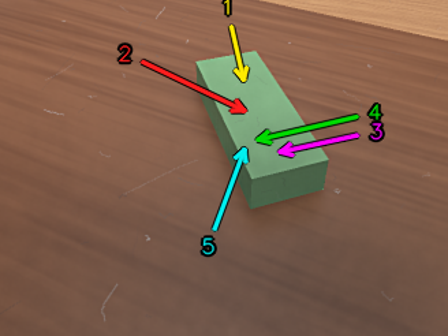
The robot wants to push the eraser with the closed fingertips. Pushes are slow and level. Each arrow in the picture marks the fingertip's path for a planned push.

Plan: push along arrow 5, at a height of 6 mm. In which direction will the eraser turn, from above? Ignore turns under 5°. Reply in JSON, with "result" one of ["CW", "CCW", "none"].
{"result": "CCW"}
